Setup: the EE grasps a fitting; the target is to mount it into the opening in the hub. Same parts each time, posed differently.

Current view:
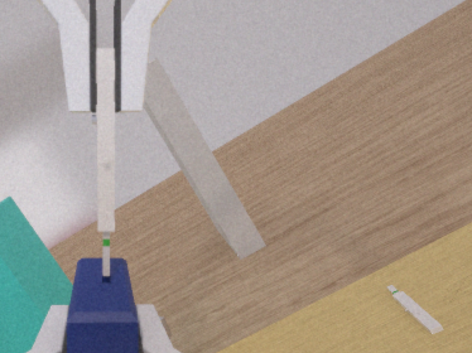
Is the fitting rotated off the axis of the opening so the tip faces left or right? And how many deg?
0 degrees
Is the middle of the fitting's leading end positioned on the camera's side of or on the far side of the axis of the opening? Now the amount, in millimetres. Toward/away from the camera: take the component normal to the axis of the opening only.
0.0 mm
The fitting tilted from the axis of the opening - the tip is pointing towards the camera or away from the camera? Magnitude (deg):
0 degrees
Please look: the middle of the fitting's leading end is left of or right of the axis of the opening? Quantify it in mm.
0.0 mm
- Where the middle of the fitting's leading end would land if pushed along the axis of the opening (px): [106, 279]

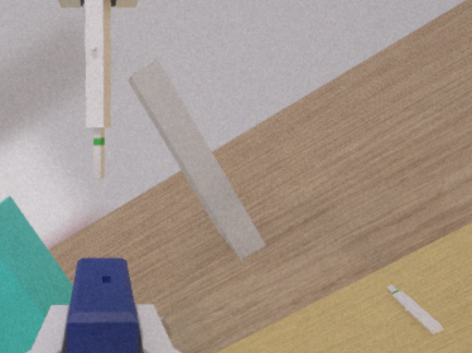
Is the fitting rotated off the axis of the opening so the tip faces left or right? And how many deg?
0 degrees
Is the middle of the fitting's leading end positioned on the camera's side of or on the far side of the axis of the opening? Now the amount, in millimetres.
Camera's side, 1.9 mm
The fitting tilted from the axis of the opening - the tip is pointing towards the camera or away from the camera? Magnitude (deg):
0 degrees
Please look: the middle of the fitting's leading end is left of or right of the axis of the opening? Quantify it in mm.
Left, 1.6 mm
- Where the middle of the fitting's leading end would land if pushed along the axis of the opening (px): [100, 282]

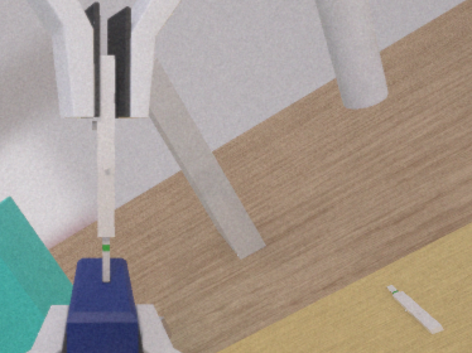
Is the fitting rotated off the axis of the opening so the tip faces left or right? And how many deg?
0 degrees
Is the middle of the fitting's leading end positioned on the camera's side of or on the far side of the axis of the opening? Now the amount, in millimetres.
Far side, 0.1 mm
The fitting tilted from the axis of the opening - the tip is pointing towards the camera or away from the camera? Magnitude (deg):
0 degrees
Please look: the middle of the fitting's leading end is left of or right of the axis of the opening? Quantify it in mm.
Left, 0.1 mm
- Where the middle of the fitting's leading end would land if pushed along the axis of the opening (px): [106, 279]

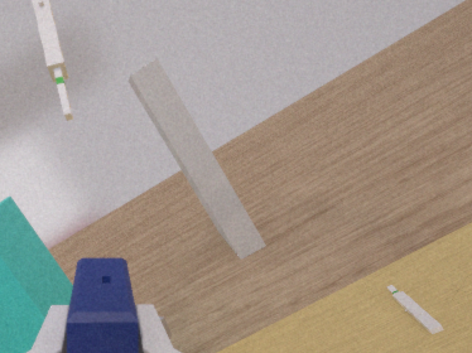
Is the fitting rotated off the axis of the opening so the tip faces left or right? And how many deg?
Right, 12 degrees
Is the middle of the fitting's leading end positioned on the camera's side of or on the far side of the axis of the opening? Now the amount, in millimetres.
Far side, 0.6 mm
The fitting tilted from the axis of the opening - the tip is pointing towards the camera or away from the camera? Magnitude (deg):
Towards, 22 degrees
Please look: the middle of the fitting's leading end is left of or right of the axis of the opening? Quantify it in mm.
Left, 9.2 mm
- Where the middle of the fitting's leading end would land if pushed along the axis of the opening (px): [71, 279]

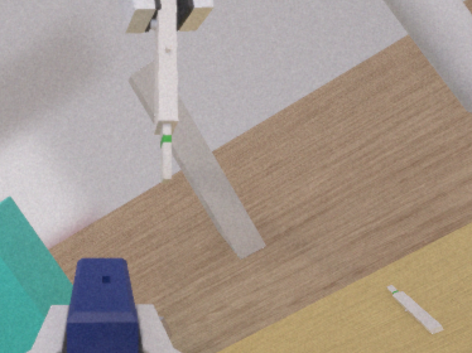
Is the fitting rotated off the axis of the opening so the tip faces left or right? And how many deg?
Left, 1 degree
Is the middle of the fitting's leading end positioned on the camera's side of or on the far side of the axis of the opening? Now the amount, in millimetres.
Camera's side, 11.5 mm
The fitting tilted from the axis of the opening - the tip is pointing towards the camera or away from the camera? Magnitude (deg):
Towards, 23 degrees
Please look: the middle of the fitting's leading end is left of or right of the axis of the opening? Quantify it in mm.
Right, 14.3 mm
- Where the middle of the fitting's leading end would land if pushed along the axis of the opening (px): [163, 300]

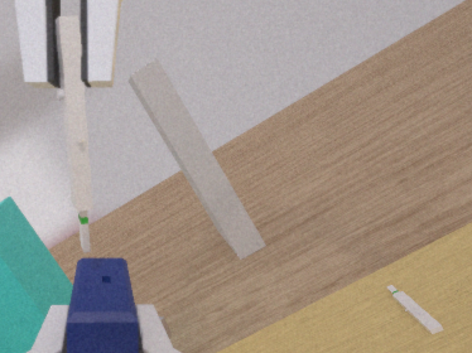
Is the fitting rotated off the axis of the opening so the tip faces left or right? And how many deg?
Right, 3 degrees
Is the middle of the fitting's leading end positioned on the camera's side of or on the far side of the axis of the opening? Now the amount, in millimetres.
Far side, 1.3 mm
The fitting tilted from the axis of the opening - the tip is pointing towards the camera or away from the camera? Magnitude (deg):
Away, 10 degrees
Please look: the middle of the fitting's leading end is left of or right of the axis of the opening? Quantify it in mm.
Left, 5.4 mm
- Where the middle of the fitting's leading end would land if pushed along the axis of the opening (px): [86, 277]

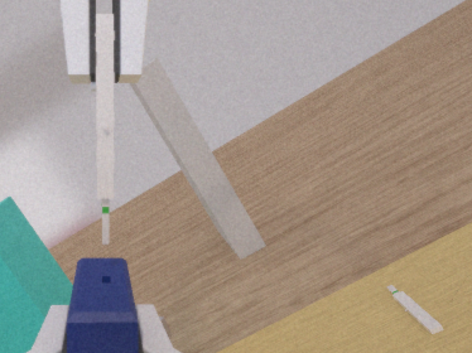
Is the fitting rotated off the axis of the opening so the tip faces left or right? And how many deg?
0 degrees
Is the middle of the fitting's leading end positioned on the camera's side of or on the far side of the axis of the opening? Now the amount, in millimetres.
Far side, 1.6 mm
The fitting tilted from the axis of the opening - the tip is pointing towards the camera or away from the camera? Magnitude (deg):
0 degrees
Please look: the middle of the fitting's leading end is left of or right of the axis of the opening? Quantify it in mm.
Left, 0.1 mm
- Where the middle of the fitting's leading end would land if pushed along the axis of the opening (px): [105, 277]

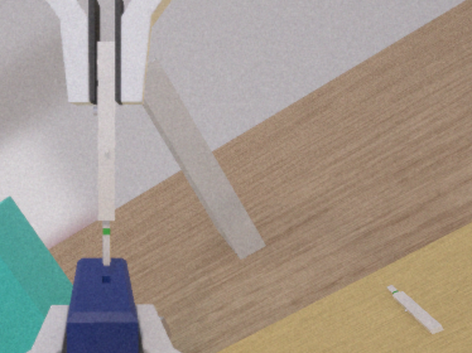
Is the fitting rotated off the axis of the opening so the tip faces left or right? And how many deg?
0 degrees
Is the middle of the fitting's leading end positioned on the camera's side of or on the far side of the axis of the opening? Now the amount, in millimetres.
Far side, 2.1 mm
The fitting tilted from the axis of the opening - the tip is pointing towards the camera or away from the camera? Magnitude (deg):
Towards, 1 degree
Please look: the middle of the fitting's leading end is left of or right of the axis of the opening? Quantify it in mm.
Right, 0.1 mm
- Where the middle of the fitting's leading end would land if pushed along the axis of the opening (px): [106, 276]
